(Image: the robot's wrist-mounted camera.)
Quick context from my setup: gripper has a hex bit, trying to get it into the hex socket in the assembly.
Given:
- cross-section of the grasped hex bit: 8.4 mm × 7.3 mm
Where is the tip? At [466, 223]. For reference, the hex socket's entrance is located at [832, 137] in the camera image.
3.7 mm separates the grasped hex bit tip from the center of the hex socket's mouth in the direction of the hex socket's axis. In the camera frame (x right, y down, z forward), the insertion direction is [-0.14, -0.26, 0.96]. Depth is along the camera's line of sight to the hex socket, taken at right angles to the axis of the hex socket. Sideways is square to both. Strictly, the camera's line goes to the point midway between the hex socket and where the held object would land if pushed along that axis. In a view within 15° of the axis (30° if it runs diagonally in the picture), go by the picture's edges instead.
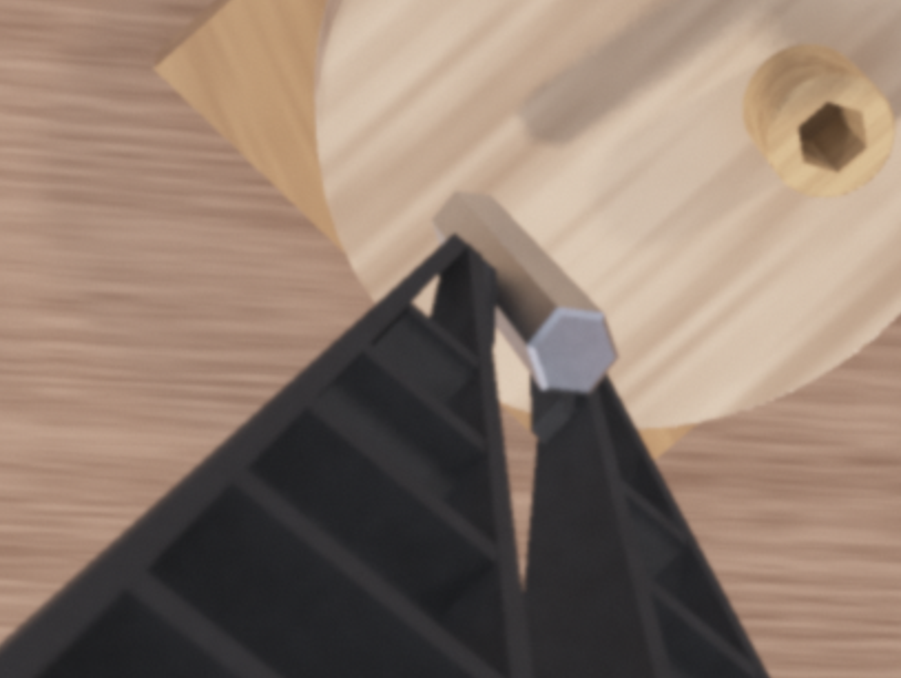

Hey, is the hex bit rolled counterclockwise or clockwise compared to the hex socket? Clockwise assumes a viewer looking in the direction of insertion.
Counterclockwise
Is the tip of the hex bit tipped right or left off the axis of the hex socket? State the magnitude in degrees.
Left, 9°
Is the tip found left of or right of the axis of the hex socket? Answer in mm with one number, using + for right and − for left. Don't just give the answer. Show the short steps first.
Tip at [466, 223], hex socket at [832, 137]
Gap along the axis ≈ 3.7 mm
Pushed straight in, it lands at [462, 210]
Its miss has a component of 358.2 px left
Scale that way ≈ 8.73 px/mm
Offset = 358.2 / 8.73 = 41.0 mm
Answer: -41.0
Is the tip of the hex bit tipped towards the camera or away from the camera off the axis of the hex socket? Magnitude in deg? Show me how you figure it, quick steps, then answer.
If it were straight, the hex bit would be seen about 25° from end-on
It's seen about 18° from end-on
Its back end leans 25 - 18 = 7° towards the camera, so its tip points away from the camera
Answer: Away, 7°
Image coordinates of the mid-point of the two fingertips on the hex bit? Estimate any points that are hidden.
[513, 308]
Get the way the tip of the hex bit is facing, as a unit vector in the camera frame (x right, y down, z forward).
[-0.23, -0.09, 0.97]
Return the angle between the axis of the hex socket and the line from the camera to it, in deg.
28°
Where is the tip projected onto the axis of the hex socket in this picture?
[843, 149]
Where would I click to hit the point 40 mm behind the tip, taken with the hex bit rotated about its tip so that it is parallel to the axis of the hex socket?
[517, 410]
